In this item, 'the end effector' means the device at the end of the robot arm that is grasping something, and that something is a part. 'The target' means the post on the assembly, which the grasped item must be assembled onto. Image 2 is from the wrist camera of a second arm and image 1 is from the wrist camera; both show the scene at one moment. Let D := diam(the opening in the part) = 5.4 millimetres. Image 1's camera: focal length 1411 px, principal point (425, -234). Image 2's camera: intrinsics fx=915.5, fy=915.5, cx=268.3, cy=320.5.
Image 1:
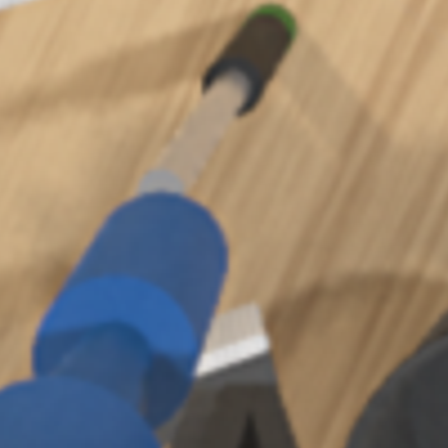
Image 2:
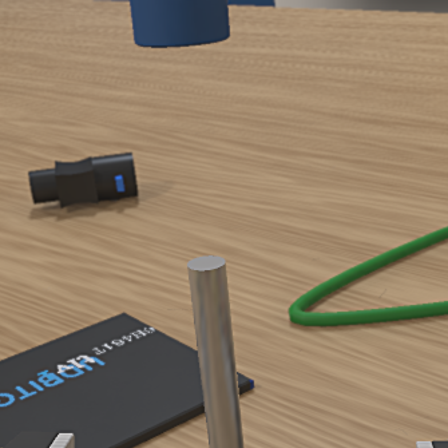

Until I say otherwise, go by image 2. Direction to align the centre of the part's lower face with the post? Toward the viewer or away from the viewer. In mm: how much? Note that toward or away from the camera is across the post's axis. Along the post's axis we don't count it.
Toward, 5.6 mm

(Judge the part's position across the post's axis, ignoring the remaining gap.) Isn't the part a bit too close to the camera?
No
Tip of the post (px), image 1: (160, 192)
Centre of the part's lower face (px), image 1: (161, 258)
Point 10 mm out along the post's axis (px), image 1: (141, 221)
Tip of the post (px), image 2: (206, 263)
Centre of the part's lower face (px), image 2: (182, 41)
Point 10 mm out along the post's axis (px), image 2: (198, 189)
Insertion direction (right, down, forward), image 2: [0.07, 0.90, 0.44]
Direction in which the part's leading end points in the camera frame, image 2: [0.06, 0.91, 0.41]
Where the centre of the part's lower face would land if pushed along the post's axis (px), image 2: (205, 247)
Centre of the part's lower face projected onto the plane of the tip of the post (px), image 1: (210, 173)
